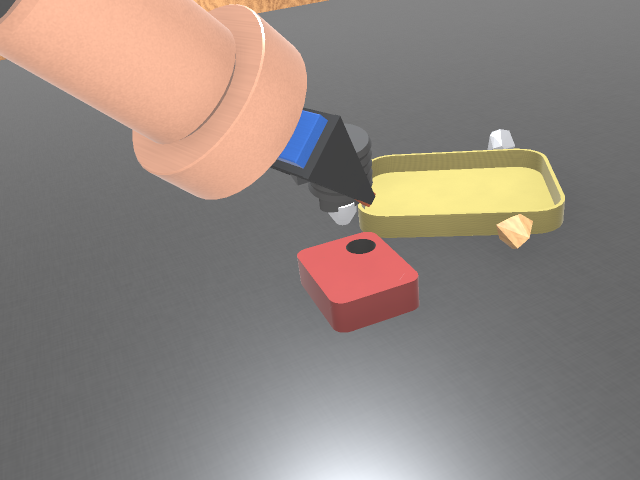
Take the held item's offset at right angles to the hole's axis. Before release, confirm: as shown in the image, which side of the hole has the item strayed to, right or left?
Left
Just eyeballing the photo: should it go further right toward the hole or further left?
It should go further right.
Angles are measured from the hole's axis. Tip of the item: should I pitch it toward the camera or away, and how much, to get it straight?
Toward, 12°
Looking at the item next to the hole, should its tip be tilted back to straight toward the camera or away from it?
Its tip should be tilted back toward the camera.
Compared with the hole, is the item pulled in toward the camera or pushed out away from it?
Pushed out
